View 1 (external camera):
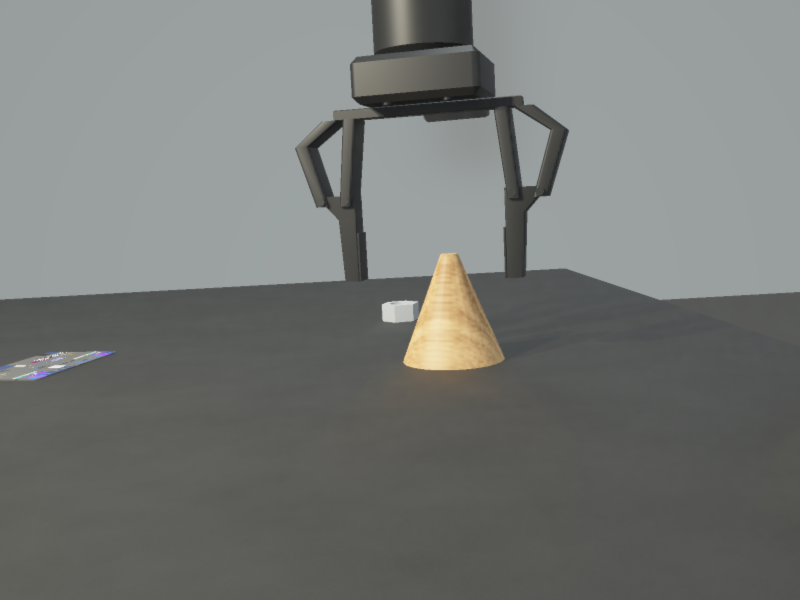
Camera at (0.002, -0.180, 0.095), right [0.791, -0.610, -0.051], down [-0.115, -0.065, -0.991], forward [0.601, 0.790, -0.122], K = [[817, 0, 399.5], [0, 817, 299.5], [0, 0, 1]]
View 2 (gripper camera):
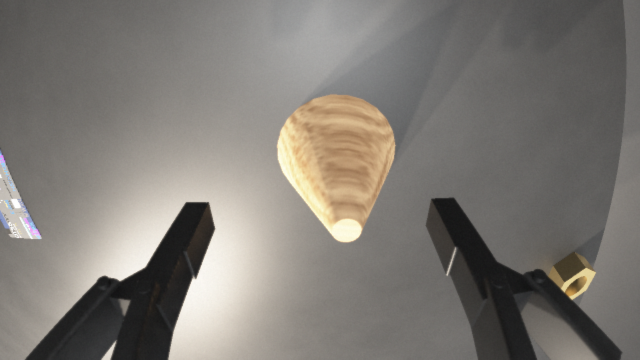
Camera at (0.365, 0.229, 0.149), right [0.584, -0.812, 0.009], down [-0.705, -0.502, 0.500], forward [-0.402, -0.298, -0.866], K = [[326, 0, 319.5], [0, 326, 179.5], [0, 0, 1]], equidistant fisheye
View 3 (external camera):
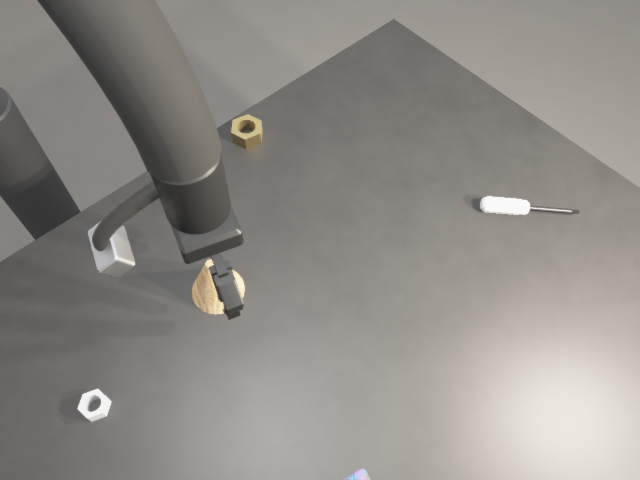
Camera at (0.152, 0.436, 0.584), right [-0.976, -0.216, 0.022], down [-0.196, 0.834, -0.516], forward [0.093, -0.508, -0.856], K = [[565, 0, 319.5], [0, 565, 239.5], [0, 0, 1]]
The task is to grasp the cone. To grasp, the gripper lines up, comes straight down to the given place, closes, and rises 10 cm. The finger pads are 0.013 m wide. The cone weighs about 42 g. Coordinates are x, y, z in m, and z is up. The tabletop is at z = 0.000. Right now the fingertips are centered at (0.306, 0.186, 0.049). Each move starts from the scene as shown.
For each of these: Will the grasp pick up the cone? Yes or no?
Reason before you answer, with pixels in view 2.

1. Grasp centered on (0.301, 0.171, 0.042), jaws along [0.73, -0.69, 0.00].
Open fingertips: (246, 244) and (441, 212)
Their height above the table: 0.042 m
Way in: clear.
The fingers overlap it by 0.009 m from their tips.
They meet a corner or a slope.
That's too steep for friction to hold.
Answer: No

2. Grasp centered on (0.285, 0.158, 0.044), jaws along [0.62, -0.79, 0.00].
Open fingertips: (250, 268) and (432, 259)
Their height above the table: 0.044 m
Way in: clear.
Between the pads: nothing. They close 0.018 m to the side of it.
Answer: No

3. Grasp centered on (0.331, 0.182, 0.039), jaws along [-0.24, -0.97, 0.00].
Open fingertips: (291, 75) and (422, 225)
Their height above the table: 0.039 m
Way in: clear.
The fingers overlap it by 0.010 m from their tips.
They meet a corner or a slope.
That's too steep for friction to hold.
Answer: No

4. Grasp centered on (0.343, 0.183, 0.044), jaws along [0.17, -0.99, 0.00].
Open fingertips: (277, 89) and (472, 184)
Their height above the table: 0.044 m
Way in: clear.
Between the pads: nothing. They close 0.010 m to the side of it.
Answer: No
